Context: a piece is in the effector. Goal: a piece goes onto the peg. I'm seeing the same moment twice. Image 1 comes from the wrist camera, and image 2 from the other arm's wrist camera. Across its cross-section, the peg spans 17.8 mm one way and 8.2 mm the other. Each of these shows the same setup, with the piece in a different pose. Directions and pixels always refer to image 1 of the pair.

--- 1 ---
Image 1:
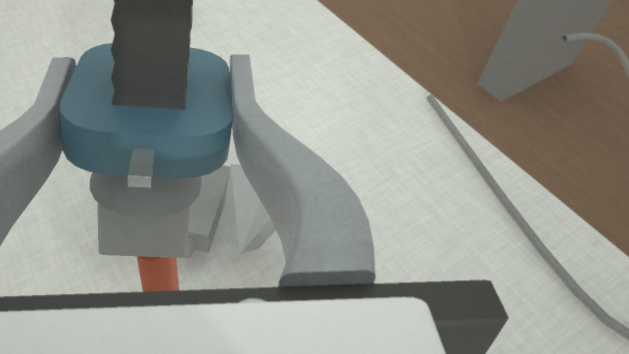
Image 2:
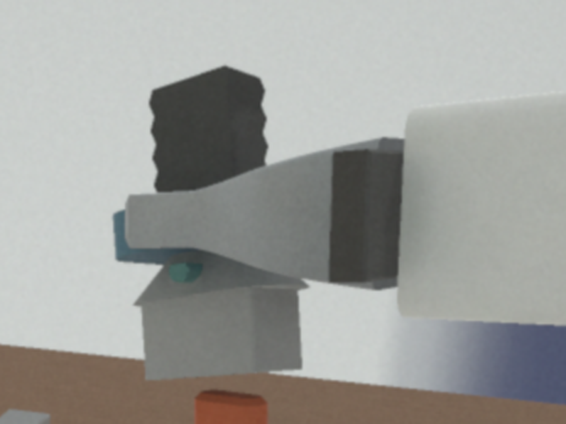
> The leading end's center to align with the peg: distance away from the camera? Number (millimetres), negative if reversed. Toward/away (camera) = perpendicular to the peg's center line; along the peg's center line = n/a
-1.4
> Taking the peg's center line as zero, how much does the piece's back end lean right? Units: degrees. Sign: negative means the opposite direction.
7
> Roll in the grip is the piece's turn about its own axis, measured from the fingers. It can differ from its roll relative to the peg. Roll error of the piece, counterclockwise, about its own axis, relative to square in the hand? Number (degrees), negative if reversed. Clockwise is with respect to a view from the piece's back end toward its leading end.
0
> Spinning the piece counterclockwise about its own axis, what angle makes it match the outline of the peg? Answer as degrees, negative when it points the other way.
-2

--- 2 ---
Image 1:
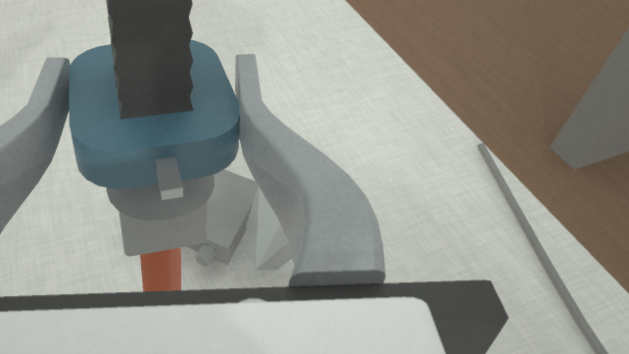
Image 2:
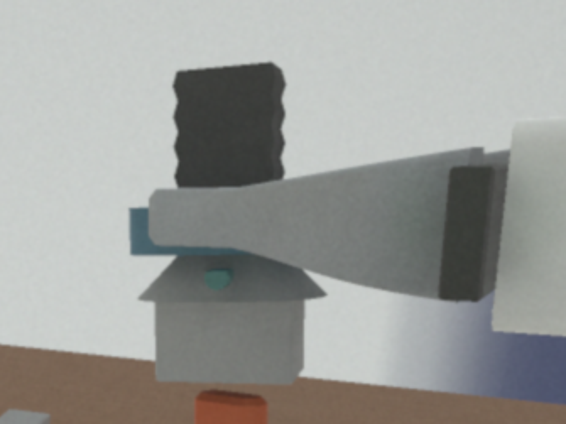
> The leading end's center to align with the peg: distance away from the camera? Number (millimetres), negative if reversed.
0.0
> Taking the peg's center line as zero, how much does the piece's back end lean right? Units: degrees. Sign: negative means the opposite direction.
-1
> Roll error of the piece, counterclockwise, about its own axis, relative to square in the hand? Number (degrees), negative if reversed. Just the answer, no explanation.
12
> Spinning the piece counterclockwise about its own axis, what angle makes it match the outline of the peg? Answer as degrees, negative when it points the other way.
-24

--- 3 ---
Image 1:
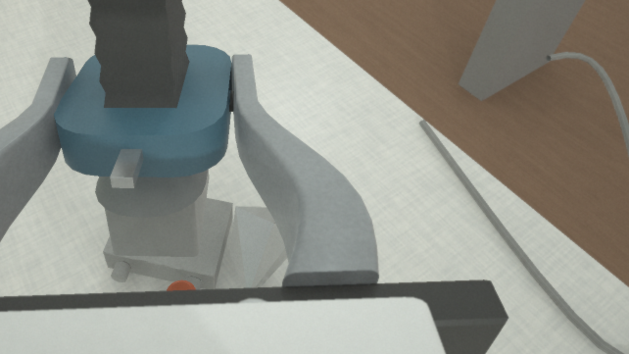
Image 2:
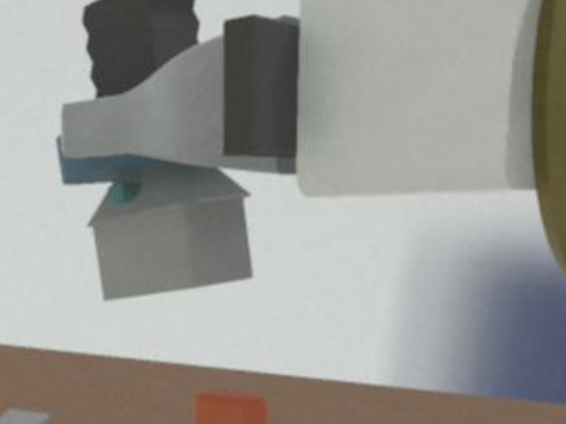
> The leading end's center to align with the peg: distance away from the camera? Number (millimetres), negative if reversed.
-13.0
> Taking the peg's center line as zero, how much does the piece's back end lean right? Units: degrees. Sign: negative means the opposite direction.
-1
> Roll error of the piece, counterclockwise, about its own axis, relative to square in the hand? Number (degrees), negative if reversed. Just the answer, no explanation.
-6
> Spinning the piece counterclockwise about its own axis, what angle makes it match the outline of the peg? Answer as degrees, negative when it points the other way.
6

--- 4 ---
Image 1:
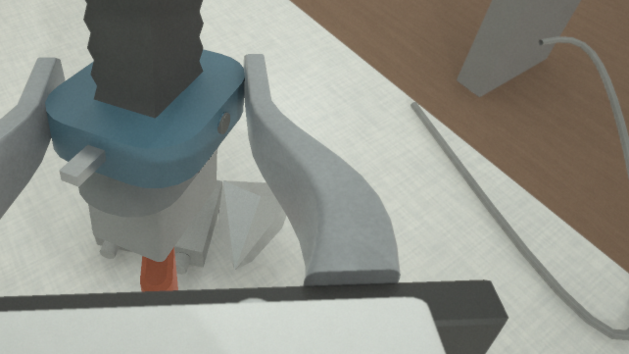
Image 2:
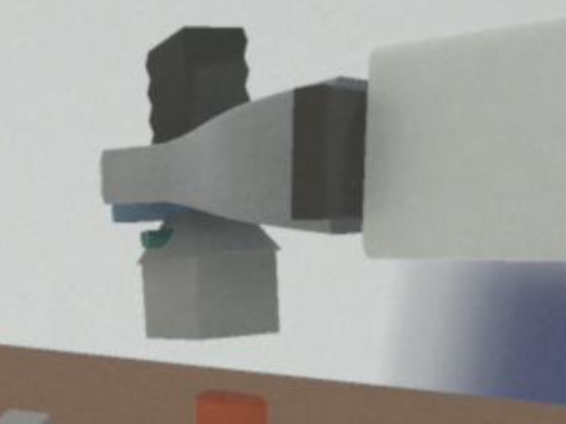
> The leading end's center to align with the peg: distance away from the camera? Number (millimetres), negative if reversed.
-6.1
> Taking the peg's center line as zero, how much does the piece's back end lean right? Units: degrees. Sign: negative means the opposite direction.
3
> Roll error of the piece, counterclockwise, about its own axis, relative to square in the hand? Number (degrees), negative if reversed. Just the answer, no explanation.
-27
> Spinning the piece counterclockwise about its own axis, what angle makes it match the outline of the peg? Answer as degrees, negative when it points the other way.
27

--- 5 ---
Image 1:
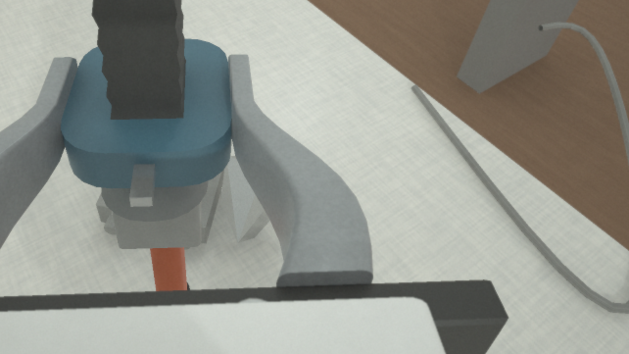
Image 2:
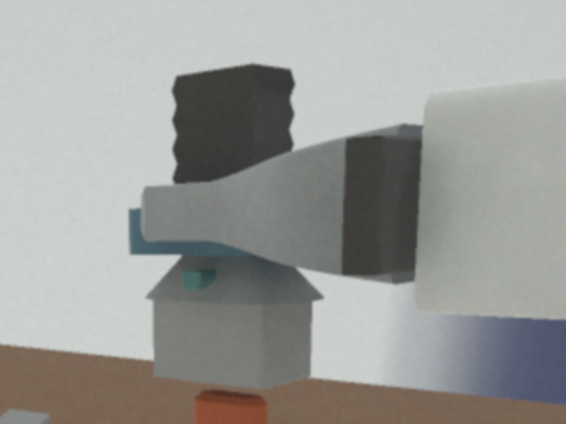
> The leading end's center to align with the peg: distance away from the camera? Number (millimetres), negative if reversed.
0.0
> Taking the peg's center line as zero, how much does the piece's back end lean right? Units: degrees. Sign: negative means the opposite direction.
0
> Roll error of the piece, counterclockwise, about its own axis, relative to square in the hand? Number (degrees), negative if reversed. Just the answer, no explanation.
0
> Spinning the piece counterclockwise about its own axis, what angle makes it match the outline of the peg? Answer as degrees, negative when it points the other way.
0

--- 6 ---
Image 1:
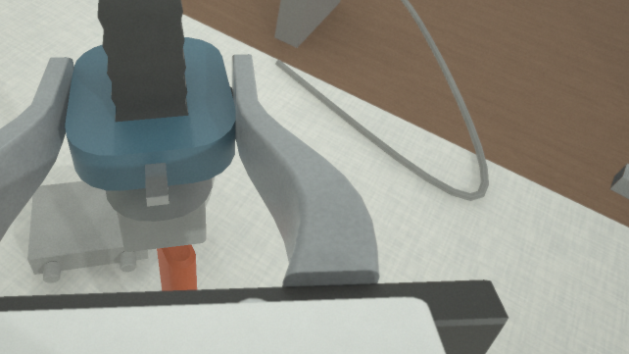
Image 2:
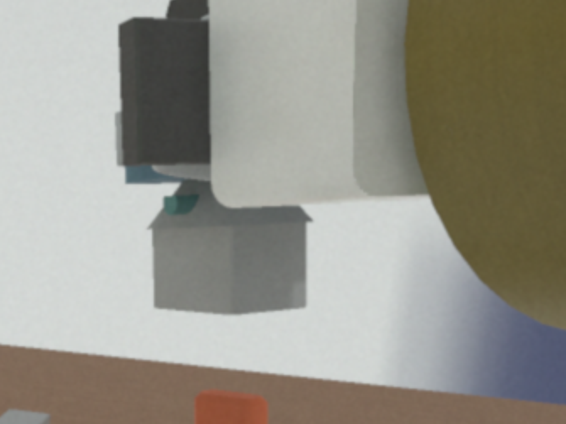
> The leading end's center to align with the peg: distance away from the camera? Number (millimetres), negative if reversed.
1.4
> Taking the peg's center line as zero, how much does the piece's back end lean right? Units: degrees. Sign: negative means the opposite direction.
0
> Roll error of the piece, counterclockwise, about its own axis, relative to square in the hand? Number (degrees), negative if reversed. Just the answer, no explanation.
6
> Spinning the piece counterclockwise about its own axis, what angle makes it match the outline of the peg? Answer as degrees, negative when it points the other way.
17
